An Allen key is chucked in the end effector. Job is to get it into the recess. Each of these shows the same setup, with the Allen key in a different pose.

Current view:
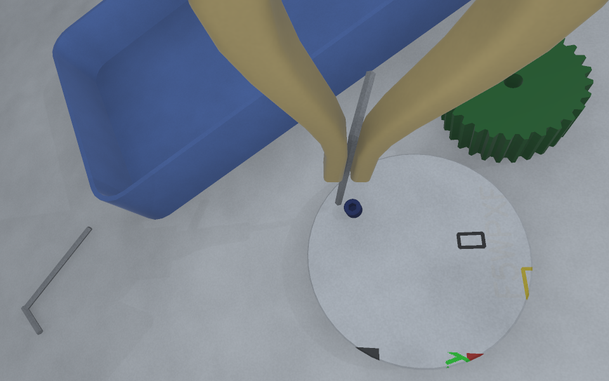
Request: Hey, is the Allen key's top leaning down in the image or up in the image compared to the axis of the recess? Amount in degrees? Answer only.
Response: 0°

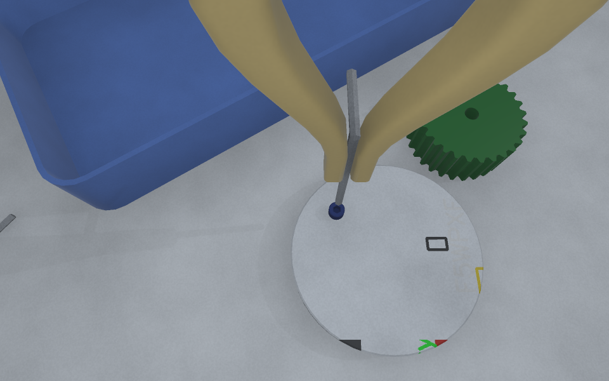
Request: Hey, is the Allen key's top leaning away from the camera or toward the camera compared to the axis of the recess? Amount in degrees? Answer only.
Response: 0°

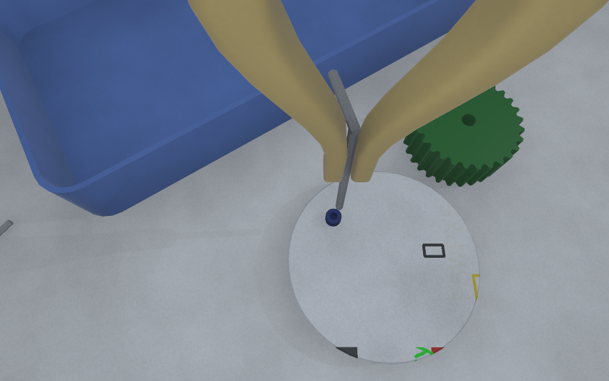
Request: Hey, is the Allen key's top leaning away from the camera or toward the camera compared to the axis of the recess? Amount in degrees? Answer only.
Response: away, 4°
